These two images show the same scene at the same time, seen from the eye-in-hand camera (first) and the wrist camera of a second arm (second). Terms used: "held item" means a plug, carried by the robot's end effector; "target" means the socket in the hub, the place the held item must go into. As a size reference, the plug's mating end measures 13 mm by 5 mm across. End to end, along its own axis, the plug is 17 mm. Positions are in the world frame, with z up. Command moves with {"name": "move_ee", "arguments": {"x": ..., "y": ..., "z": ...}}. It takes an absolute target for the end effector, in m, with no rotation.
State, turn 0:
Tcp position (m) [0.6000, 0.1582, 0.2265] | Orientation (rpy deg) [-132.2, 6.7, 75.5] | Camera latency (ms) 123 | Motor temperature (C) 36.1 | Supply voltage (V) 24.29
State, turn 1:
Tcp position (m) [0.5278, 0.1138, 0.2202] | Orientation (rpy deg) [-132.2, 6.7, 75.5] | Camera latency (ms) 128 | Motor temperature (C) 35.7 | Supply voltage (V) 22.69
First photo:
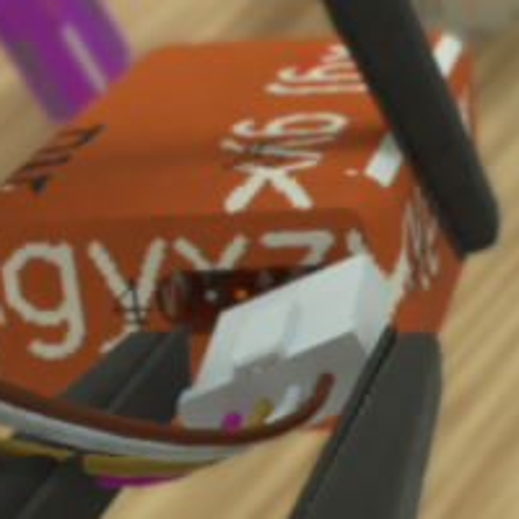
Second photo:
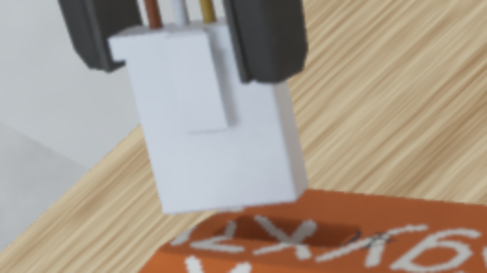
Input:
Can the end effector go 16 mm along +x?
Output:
{"name": "move_ee", "arguments": {"x": 0.5438, "y": 0.1138, "z": 0.2202}}
